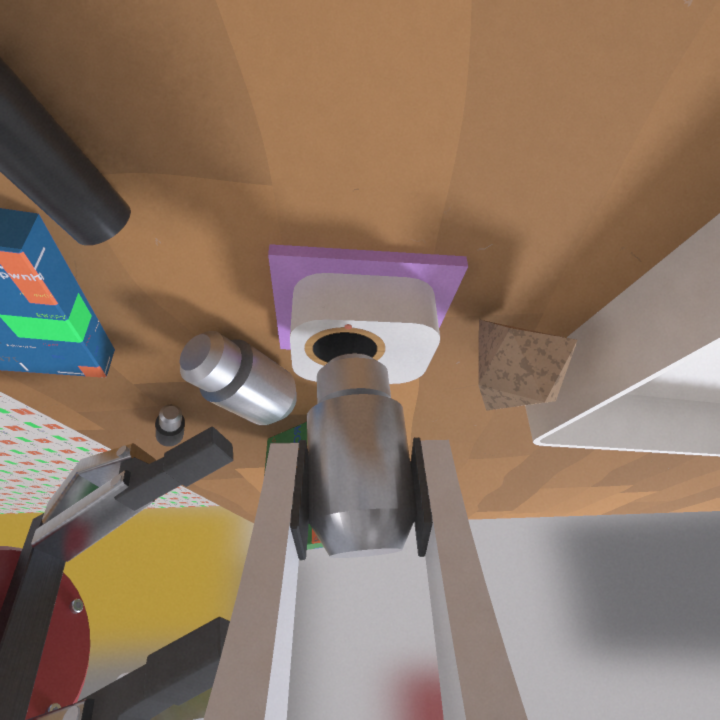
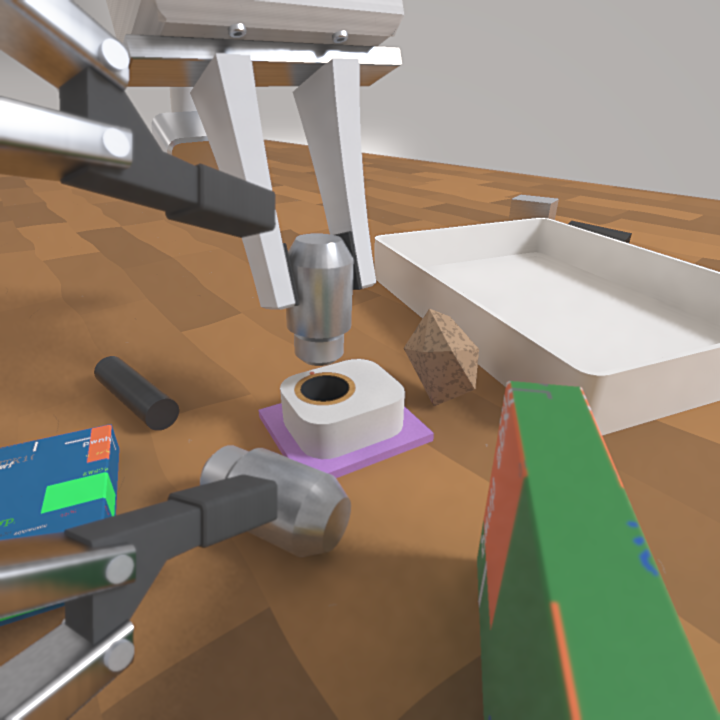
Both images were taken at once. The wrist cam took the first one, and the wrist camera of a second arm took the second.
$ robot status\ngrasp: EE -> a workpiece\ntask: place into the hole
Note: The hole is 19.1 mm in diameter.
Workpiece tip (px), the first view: (351, 366)
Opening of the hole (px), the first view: (345, 349)
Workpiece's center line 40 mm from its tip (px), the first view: (363, 523)
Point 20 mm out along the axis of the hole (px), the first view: (345, 413)
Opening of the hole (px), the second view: (325, 387)
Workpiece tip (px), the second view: (319, 358)
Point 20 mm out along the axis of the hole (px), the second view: (322, 341)
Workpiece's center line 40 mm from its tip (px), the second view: (318, 256)
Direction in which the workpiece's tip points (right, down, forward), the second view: [-0.04, 0.89, 0.46]
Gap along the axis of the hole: 9.4 mm
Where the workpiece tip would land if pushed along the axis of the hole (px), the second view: (320, 378)
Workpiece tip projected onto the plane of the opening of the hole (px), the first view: (351, 336)
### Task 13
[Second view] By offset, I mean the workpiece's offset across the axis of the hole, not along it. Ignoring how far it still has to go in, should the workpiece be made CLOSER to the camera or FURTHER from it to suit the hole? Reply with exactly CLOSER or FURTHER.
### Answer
CLOSER
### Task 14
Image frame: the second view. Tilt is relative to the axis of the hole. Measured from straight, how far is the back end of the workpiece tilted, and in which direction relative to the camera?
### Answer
1.9°, away from the camera
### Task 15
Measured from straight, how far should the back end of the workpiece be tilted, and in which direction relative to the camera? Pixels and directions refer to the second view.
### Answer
1.9°, toward the camera
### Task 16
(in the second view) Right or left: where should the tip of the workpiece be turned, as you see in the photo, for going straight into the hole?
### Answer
right
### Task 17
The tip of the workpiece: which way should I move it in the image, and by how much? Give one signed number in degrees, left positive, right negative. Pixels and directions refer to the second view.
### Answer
-2.8°
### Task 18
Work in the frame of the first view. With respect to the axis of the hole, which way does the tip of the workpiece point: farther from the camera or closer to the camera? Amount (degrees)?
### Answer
Farther, 0.4°
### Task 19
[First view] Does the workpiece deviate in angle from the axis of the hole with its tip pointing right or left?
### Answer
Left
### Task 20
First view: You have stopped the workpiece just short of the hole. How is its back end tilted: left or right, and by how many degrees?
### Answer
Right, 3.3°
